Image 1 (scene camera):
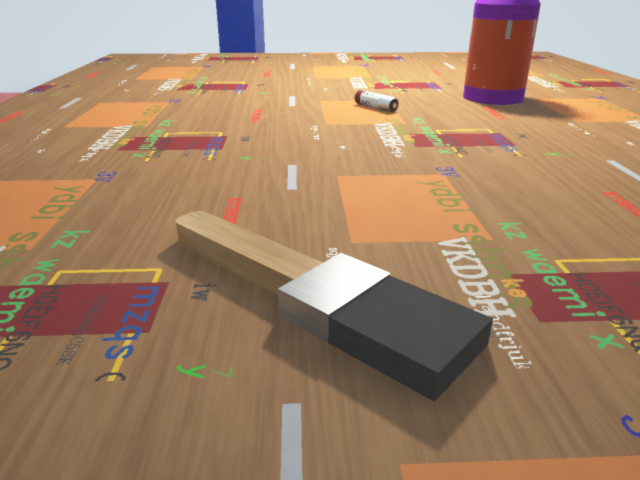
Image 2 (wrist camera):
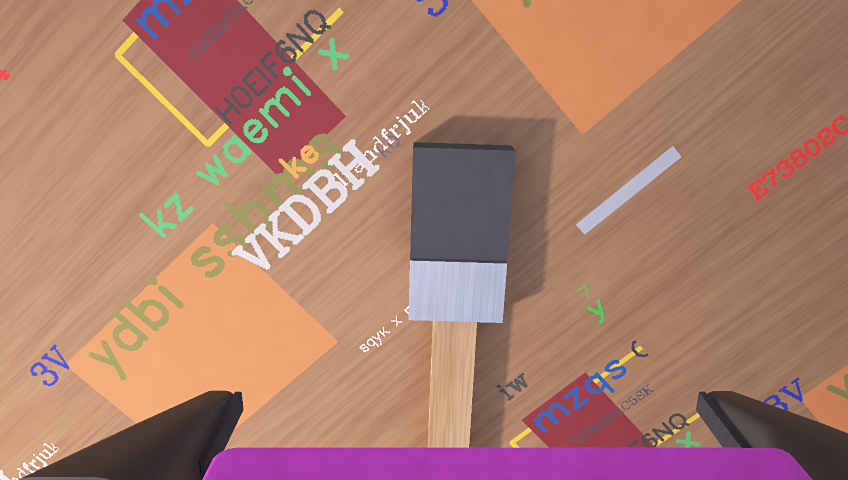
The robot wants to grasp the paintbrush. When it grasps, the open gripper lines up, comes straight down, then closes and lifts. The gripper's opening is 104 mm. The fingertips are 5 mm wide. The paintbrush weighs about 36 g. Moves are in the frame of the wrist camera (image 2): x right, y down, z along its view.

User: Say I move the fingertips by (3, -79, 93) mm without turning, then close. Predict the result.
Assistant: The fingers miss it, and close on air.

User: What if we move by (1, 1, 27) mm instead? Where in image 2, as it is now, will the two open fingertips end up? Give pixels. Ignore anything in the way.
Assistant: (277, 376) and (657, 376)

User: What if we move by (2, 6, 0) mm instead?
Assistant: (251, 428) and (705, 428)

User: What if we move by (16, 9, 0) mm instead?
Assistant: (315, 440) and (768, 440)

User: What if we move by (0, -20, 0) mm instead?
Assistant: (243, 314) and (696, 314)

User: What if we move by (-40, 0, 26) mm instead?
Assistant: (125, 375) and (508, 375)

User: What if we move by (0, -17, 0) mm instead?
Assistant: (243, 327) and (696, 327)

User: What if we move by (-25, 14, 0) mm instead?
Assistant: (136, 462) and (589, 462)
